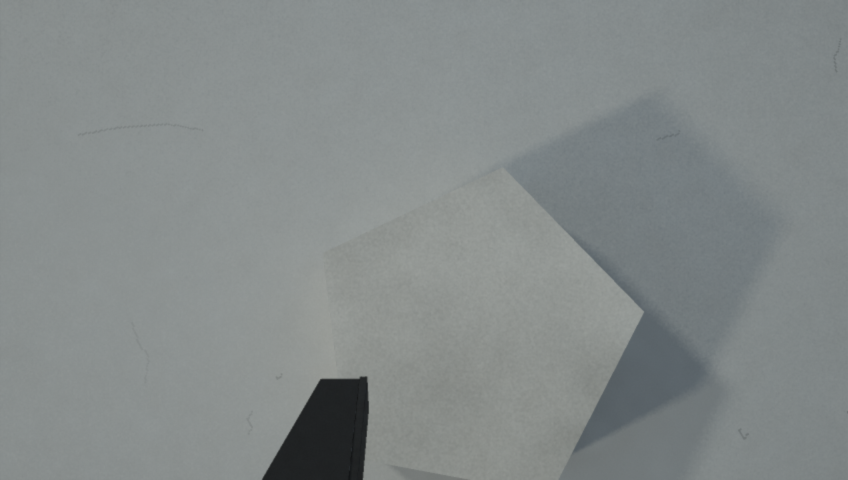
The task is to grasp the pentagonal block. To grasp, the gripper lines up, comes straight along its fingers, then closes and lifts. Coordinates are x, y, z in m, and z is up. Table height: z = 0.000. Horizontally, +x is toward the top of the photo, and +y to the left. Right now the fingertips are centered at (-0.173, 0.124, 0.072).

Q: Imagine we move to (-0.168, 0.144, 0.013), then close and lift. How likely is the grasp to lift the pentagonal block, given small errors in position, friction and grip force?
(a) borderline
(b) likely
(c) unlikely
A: b
